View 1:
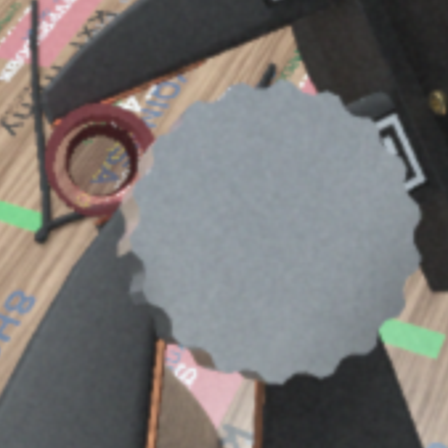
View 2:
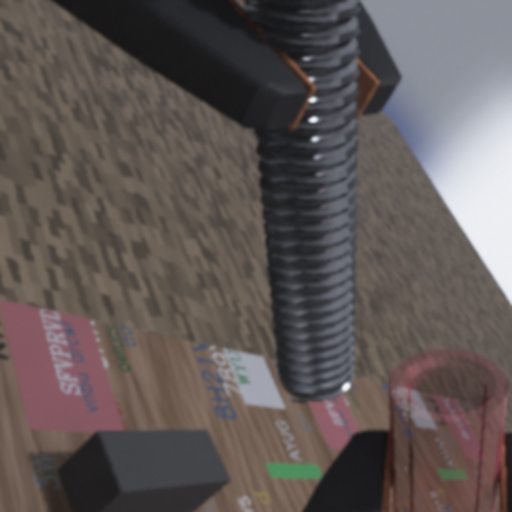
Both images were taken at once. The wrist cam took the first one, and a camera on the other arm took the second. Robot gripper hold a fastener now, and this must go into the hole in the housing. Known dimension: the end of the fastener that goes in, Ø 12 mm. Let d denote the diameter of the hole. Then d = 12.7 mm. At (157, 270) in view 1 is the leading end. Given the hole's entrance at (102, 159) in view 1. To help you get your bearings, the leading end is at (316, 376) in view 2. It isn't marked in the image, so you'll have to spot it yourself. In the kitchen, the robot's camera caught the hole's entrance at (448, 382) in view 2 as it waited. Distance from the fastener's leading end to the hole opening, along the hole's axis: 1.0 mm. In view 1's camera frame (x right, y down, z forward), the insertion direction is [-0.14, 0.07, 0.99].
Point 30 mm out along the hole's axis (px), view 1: (105, 153)
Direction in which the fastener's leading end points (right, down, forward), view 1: [-0.22, 0.20, 0.95]
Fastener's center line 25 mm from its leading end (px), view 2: (311, 243)
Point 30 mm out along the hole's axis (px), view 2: (454, 204)
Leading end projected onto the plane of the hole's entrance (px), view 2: (317, 381)
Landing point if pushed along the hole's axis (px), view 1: (156, 269)
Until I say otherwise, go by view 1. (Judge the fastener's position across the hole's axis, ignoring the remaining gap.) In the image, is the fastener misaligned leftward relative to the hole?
No
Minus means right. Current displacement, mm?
-9.3 mm
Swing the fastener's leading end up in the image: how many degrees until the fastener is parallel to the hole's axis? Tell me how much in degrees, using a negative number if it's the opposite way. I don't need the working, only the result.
8
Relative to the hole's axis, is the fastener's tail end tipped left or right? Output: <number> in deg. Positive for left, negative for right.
-5
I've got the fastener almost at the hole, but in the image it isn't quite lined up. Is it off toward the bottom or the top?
bottom
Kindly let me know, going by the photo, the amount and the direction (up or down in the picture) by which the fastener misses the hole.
Down, 18.6 mm
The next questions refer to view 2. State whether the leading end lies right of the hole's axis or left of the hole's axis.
Left
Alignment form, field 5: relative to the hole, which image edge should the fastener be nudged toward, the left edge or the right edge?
Right edge
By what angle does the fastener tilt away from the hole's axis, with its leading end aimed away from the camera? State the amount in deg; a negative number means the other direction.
8
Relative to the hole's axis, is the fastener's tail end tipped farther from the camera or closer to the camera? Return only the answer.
Closer
